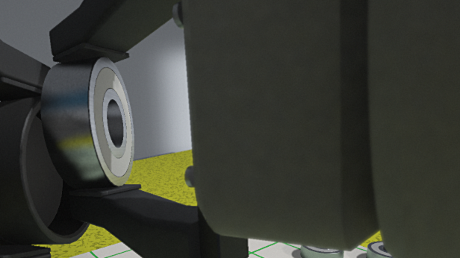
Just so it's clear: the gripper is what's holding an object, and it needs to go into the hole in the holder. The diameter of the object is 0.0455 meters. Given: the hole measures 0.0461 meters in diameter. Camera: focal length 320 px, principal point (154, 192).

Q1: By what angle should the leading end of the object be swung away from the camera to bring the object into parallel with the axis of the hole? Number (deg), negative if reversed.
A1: 0.9
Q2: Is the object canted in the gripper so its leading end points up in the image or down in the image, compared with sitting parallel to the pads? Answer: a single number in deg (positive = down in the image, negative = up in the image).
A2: 0.0
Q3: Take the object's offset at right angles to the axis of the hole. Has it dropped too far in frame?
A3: No
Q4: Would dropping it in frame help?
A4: Yes
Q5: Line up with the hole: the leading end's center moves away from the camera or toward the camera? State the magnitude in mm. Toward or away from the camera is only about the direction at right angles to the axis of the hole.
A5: 7.9 mm toward
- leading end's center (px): (75, 128)
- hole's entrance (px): (68, 170)
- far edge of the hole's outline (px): (94, 164)
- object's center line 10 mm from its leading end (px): (101, 125)
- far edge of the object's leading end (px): (99, 129)
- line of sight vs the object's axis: 64.3°
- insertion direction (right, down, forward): [-0.97, 0.05, 0.24]
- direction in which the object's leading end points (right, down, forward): [-0.97, 0.05, 0.23]
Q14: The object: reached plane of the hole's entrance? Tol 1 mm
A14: yes
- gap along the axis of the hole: 0.9 mm
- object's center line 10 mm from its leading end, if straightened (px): (100, 125)
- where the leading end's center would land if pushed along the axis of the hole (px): (73, 128)
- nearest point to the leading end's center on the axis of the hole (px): (70, 170)
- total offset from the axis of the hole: 16.8 mm
